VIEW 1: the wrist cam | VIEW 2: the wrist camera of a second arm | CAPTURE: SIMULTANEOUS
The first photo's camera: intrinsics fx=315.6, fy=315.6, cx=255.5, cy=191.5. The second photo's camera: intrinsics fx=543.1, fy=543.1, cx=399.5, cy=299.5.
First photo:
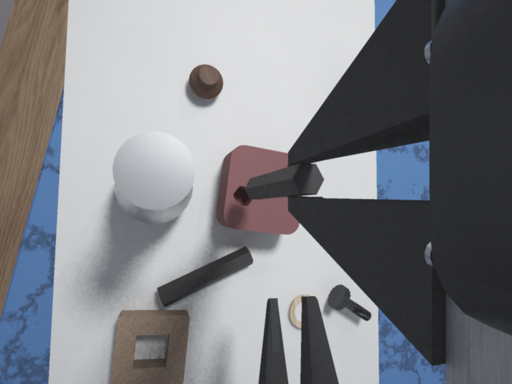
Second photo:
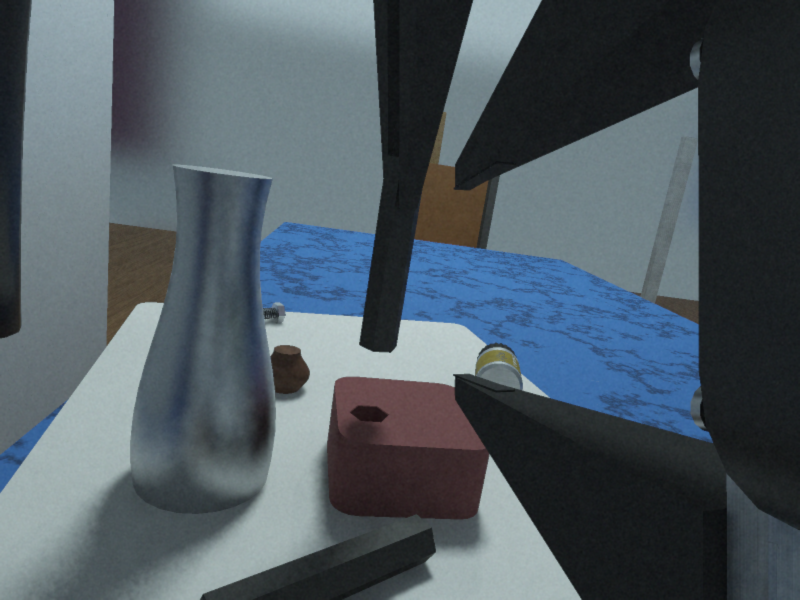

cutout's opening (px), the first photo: (243, 196)
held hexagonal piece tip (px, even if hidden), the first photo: (255, 189)
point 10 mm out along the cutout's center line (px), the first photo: (247, 195)
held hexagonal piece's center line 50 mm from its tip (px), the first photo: (282, 183)
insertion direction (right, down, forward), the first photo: [-0.30, 0.06, 0.95]
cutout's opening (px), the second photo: (369, 413)
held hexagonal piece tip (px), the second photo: (377, 346)
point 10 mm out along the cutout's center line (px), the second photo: (372, 392)
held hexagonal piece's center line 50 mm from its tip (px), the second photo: (395, 234)
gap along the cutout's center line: 30.3 mm
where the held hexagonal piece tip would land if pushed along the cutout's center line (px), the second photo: (368, 409)
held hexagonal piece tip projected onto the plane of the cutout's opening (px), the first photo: (244, 191)
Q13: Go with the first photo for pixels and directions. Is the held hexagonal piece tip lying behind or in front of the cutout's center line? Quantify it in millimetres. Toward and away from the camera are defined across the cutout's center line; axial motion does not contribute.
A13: behind, 1.3 mm
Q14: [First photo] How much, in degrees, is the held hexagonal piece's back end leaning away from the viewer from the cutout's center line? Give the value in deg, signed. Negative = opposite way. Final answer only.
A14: 0
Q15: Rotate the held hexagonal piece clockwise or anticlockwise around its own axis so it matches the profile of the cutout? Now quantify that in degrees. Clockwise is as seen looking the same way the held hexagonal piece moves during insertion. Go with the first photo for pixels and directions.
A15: clockwise, 8 degrees
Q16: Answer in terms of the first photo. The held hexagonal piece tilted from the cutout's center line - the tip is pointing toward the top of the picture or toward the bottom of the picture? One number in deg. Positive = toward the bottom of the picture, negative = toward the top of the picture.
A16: 0
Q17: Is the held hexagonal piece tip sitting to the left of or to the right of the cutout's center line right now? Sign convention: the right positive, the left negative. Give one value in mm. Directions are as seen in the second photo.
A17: -0.5
